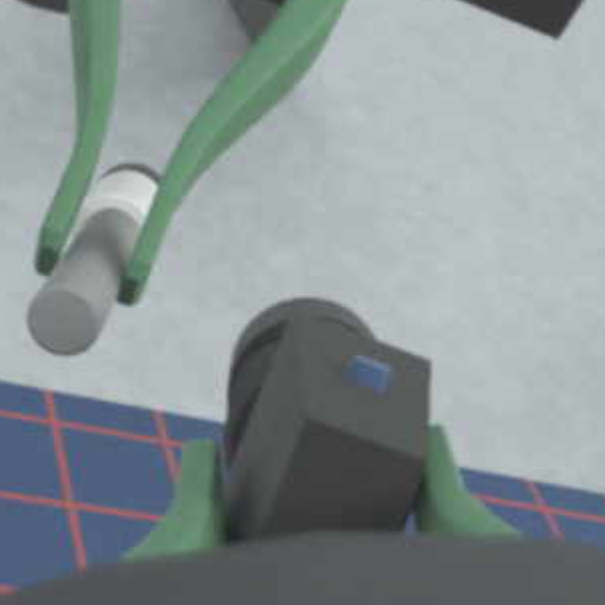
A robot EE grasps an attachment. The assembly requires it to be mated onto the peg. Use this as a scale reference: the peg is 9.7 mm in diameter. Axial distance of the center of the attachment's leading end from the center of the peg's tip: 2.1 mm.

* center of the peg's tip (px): [63, 321]

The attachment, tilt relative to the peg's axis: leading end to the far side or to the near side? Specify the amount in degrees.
5° to the far side

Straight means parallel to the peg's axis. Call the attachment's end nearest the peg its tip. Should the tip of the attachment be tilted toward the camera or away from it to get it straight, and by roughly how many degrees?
Toward the camera, 5°

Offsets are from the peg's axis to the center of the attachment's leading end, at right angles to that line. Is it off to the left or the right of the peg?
right

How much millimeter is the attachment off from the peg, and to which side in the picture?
31.9 mm to the right
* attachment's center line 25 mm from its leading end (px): [312, 419]
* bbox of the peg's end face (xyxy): [31, 290, 95, 352]
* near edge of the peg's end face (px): [70, 291]
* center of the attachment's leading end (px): [307, 373]
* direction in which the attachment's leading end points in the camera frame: [-0.03, -0.20, 0.98]
